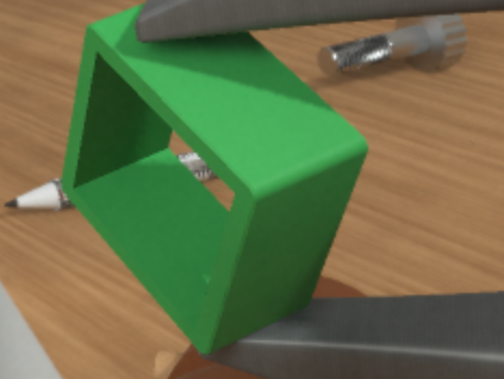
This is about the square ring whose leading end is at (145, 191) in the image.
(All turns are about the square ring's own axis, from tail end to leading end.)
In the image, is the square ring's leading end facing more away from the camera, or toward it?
Toward
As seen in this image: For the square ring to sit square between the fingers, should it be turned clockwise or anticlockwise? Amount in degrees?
Anticlockwise, 29°
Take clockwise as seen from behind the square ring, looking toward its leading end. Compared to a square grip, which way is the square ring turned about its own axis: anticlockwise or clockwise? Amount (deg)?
Anticlockwise, 29°
